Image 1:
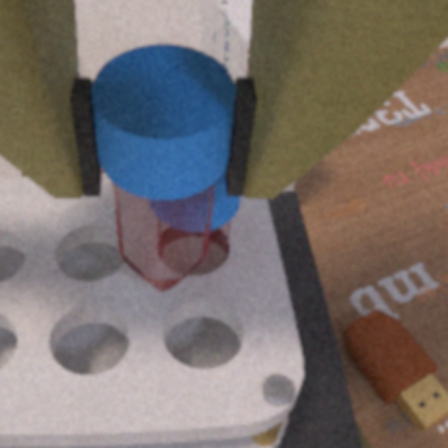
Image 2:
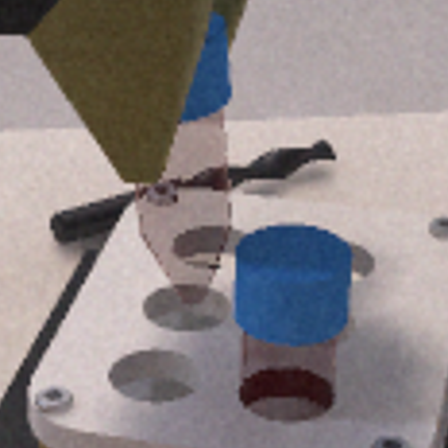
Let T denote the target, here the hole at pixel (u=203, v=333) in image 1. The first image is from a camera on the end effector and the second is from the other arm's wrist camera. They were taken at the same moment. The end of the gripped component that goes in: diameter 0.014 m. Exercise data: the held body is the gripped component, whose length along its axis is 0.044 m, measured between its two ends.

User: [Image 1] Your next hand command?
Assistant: Swing the gripped component's upper end 5.6 degrees away from the viewer, pivoting on its lower end. Move the gripped component 7.1 mm to the right and 3.6 mm toward the viewer. Then slide it straight in.
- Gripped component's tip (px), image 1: [163, 283]
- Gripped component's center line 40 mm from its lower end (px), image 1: [163, 110]
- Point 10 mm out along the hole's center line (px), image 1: [205, 302]
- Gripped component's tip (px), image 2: [193, 298]
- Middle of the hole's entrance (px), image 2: [155, 375]
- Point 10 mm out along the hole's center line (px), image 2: [155, 320]
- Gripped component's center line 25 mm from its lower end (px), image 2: [178, 151]
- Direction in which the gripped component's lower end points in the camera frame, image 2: [0.13, 0.84, 0.53]
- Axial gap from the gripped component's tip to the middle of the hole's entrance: 10.4 mm
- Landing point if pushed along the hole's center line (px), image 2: [192, 355]
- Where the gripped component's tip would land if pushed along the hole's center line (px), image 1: [164, 316]

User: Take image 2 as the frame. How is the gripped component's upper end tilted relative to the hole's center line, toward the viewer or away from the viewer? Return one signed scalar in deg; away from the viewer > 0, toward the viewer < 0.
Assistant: 0.7

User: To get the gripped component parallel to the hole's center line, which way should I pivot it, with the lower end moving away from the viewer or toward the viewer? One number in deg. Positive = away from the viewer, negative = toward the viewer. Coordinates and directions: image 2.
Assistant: 0.7
